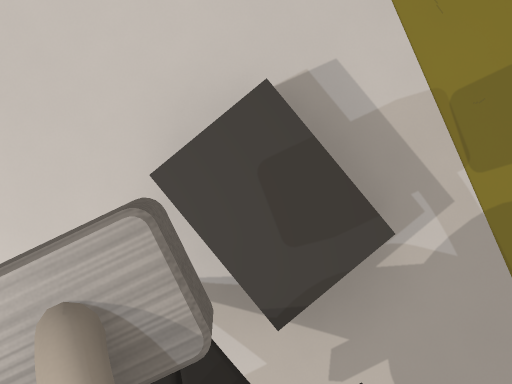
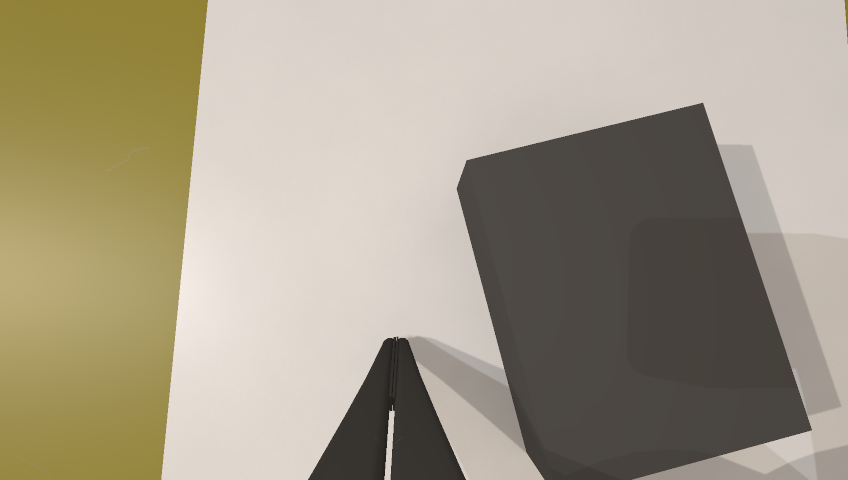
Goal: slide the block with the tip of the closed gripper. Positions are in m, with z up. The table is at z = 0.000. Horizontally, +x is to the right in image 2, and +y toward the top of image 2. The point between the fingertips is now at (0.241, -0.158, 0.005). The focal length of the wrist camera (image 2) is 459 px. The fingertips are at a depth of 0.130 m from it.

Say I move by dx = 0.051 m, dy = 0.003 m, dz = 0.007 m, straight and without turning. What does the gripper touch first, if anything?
The block
